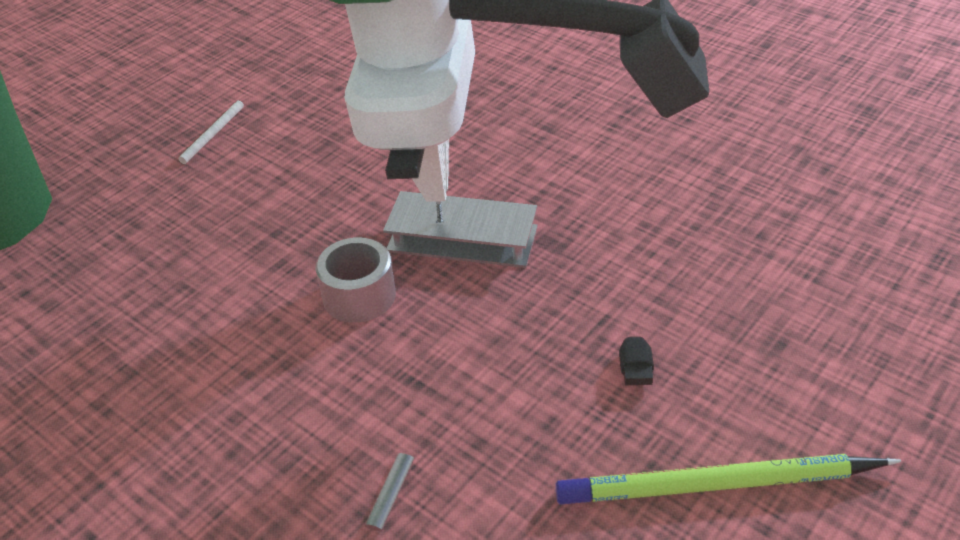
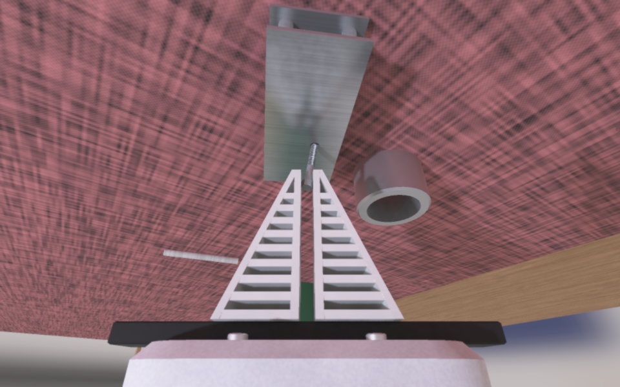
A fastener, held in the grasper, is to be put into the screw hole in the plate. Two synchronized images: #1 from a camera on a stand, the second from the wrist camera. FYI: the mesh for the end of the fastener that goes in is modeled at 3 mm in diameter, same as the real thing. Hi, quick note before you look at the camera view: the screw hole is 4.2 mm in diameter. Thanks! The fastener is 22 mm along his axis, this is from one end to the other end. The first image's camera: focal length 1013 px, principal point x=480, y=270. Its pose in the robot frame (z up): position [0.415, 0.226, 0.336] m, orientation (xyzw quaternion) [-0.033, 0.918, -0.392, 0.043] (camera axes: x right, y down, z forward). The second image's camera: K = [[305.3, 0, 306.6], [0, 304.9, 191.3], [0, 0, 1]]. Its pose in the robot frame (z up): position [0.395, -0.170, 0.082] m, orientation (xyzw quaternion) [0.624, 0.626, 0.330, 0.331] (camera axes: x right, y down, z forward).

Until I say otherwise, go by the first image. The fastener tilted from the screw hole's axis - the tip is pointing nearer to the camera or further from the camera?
Nearer
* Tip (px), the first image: x=440, y=221
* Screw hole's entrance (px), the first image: x=439, y=221
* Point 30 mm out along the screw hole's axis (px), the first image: x=434, y=176
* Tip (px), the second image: x=314, y=146
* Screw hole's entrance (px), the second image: x=314, y=146
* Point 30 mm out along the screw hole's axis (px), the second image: x=315, y=206
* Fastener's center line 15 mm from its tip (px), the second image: x=309, y=174
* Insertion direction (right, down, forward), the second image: [0.00, -0.83, 0.56]
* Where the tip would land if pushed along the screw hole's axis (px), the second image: x=314, y=145
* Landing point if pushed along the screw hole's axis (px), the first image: x=440, y=221
